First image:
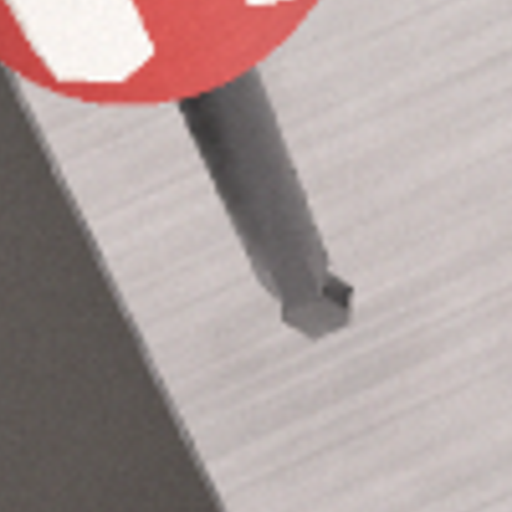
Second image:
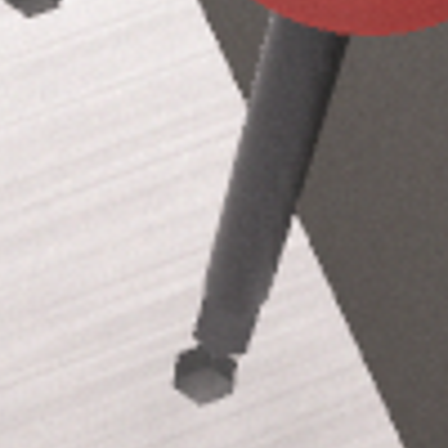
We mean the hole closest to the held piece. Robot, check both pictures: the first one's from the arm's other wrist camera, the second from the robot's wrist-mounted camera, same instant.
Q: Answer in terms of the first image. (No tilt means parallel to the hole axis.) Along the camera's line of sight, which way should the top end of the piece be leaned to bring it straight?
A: Away from the camera
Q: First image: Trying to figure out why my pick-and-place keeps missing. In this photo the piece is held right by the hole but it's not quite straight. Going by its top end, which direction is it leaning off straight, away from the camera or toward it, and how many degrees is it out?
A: Toward the camera, 3°
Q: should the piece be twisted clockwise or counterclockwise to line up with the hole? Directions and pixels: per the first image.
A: counterclockwise
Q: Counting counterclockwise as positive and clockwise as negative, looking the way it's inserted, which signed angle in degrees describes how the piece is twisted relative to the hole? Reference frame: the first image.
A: -9°
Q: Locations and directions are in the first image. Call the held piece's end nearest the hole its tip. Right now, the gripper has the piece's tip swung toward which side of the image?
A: Right
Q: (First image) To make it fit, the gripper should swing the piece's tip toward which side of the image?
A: Left
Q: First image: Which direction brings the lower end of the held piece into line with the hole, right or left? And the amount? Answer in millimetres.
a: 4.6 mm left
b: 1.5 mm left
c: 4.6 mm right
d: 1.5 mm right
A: d
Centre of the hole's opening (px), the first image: [316, 303]
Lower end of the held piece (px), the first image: [295, 274]
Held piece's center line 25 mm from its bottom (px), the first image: [251, 169]
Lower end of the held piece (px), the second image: [223, 332]
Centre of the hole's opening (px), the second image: [205, 374]
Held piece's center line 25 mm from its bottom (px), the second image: [260, 201]
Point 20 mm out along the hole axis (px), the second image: [205, 288]
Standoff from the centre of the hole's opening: 8.6 mm
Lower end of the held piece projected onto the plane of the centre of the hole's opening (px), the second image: [222, 367]
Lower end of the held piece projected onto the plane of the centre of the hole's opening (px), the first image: [297, 311]
